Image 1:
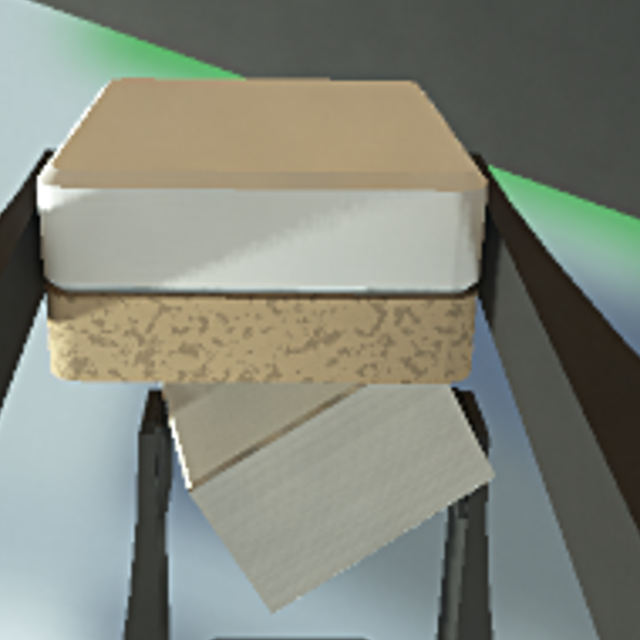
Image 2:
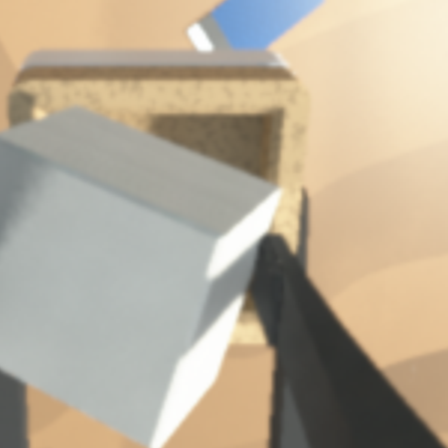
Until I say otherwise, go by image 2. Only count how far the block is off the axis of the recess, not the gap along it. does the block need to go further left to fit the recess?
no
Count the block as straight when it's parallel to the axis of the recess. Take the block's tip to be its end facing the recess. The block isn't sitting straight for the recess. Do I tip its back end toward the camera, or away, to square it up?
Away
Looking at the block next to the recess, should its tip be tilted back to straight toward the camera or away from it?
Its tip should be tilted back toward the camera.
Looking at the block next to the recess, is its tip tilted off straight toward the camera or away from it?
Its tip is tilted off away from the camera.
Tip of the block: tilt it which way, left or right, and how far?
27° to the left
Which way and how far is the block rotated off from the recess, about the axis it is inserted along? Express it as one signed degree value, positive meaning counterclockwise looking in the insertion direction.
-14°
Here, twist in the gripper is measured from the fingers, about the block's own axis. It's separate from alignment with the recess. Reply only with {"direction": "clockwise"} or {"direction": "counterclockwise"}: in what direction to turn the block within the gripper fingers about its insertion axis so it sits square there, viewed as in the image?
{"direction": "counterclockwise"}
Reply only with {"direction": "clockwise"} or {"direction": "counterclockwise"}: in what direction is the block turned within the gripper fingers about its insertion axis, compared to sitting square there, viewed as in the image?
{"direction": "clockwise"}
